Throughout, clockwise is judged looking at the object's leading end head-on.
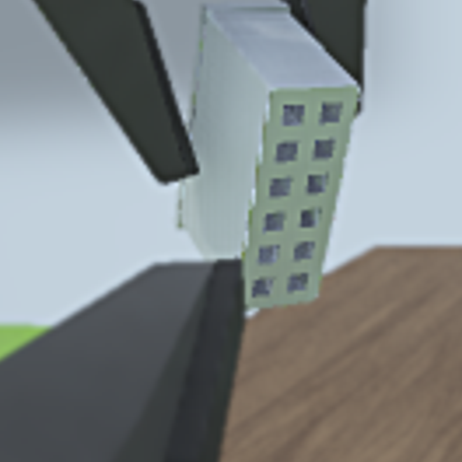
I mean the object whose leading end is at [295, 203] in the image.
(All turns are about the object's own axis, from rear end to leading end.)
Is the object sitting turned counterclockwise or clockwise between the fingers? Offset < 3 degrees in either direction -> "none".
Clockwise

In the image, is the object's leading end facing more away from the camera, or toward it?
Toward
